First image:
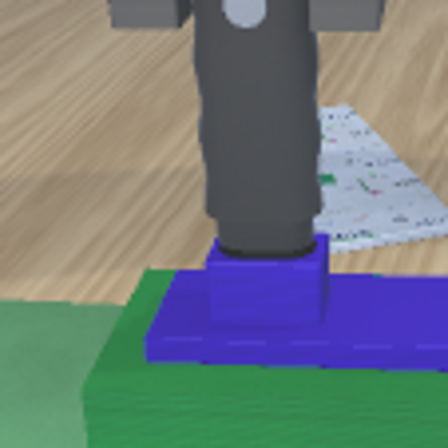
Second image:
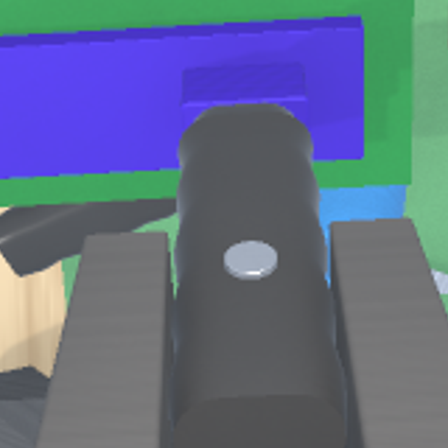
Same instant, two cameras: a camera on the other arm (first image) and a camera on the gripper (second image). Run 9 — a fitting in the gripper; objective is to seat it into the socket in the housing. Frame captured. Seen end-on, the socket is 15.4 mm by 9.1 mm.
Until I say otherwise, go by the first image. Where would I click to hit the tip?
(265, 238)
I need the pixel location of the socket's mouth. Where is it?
(267, 246)
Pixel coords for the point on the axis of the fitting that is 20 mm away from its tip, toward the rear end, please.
(259, 116)
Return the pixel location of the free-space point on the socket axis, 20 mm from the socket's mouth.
(261, 126)
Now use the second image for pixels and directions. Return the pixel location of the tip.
(244, 129)
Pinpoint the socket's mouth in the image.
(246, 136)
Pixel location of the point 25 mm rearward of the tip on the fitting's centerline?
(249, 235)
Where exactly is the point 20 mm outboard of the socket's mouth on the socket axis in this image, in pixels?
(251, 217)
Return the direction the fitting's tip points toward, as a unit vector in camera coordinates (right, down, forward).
[-0.01, -0.44, 0.90]
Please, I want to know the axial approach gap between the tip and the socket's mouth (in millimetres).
2.6 mm
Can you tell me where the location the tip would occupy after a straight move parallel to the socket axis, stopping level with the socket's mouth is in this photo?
(243, 120)
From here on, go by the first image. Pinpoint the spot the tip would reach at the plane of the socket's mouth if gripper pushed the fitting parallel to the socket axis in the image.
(266, 254)
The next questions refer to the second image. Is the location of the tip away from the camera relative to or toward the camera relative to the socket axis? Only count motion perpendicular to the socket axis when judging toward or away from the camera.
Toward
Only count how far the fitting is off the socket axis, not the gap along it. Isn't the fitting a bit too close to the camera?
Yes
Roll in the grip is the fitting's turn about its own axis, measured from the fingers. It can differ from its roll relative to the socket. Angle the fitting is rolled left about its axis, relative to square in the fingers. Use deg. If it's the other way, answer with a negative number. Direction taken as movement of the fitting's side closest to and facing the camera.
0
